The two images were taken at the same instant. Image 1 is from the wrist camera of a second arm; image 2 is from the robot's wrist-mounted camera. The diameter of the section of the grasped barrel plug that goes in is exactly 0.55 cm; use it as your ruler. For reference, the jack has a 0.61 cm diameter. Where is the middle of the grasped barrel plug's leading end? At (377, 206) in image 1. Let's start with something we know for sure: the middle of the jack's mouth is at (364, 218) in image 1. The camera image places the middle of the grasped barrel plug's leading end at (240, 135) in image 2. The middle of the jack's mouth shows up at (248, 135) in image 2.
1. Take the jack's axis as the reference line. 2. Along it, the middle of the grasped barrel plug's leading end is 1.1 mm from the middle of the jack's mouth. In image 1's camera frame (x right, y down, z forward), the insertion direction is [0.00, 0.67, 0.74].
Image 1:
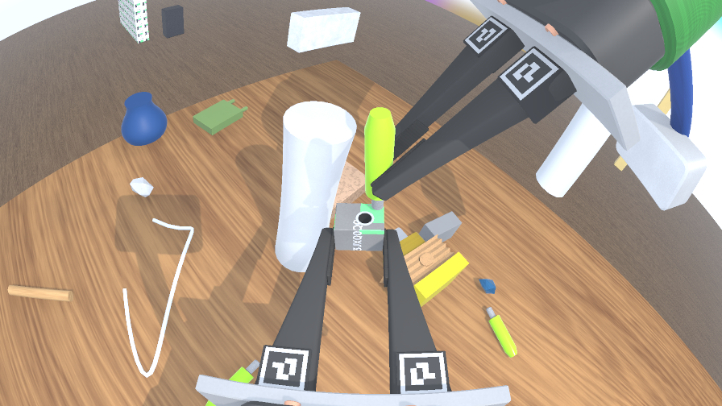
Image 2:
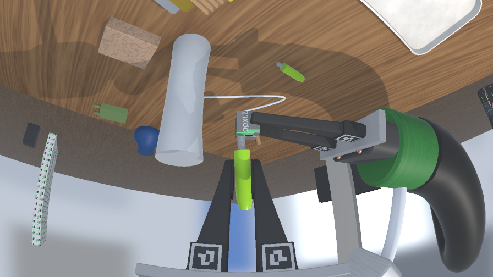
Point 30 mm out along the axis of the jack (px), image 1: (366, 168)
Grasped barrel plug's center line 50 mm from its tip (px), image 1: (380, 116)
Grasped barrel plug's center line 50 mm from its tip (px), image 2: (245, 206)
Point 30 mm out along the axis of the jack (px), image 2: (249, 176)
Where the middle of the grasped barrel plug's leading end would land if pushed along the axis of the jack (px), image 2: (240, 133)
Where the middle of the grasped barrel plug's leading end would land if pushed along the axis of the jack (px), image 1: (377, 208)

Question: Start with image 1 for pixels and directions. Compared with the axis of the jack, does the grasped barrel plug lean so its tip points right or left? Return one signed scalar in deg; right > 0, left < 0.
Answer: +1

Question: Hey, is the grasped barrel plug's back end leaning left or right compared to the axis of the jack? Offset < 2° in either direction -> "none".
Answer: none

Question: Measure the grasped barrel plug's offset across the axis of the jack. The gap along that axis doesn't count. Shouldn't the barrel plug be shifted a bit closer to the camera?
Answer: Yes

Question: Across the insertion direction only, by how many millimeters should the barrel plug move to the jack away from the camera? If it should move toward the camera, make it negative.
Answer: -6.3 mm

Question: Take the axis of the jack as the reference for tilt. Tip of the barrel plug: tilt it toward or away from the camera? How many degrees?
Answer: Toward, 3°

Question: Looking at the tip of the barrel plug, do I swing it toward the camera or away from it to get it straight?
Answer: Toward
